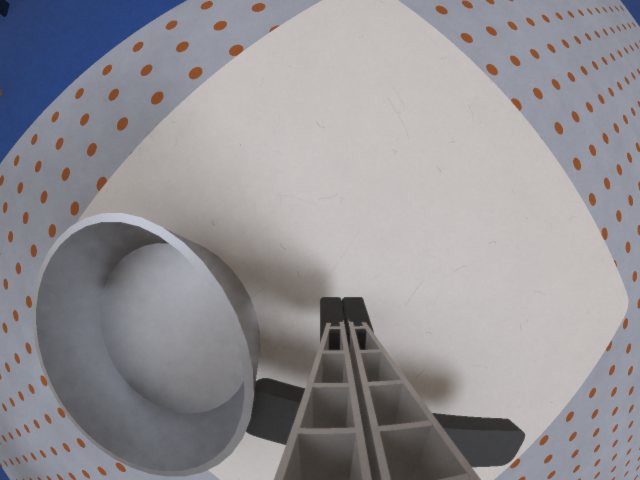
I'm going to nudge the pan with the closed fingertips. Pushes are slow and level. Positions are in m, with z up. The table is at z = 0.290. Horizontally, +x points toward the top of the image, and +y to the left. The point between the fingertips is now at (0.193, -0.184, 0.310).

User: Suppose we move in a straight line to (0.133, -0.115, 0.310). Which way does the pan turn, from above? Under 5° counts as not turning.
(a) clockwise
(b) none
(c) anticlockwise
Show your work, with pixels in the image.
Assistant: The push goes from (341, 317) to (203, 421).
In the image, it goes mostly left.
The center of mass is at (169, 349).
The push's line passes below the center of mass.
Pushing left, below the center of mass, turns it clockwise.
Answer: a
